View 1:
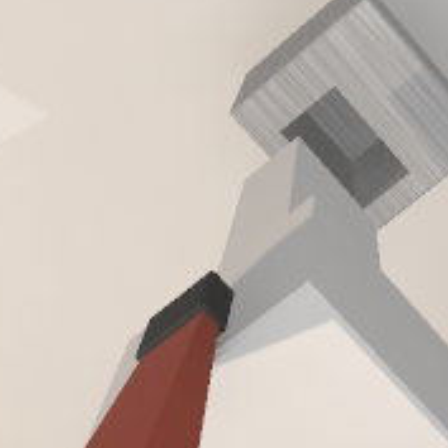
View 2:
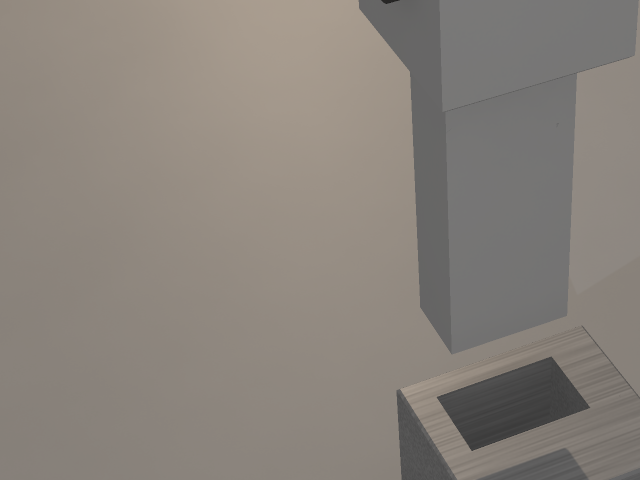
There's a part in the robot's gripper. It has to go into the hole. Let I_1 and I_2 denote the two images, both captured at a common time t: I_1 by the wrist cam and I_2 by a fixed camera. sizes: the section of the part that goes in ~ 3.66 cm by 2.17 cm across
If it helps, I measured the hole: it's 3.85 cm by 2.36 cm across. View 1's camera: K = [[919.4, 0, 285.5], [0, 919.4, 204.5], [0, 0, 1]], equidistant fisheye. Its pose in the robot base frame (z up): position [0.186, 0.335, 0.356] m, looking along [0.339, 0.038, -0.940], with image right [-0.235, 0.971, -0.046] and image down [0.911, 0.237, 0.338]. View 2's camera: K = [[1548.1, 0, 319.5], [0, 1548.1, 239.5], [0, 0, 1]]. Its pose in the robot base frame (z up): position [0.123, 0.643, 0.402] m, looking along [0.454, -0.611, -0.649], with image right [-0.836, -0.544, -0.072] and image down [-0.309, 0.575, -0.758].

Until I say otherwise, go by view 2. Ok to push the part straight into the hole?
No. Shift the part 5.9 mm right and 12.8 mm toward the camera. Then slide it straight in.

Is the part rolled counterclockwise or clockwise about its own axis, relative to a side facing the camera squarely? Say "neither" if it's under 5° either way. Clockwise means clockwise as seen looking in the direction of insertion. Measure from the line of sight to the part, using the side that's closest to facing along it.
counterclockwise

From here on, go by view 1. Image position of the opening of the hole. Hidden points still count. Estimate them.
(345, 152)

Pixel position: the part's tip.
(310, 200)

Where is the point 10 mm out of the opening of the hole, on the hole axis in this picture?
(346, 161)

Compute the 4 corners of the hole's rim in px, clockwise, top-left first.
(279, 132), (334, 85), (410, 172), (355, 215)

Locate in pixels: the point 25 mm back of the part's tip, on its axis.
(308, 230)

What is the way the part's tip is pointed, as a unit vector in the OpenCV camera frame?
[0.05, -0.34, 0.94]

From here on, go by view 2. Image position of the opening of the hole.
(512, 402)

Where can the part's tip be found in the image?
(493, 314)

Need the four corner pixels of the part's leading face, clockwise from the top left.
(425, 311), (530, 277), (561, 317), (453, 353)

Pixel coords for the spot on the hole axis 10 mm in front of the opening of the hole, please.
(513, 378)

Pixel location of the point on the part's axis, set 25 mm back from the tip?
(492, 249)

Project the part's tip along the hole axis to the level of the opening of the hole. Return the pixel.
(493, 370)

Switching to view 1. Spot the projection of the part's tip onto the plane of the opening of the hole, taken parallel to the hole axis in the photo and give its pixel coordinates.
(311, 177)
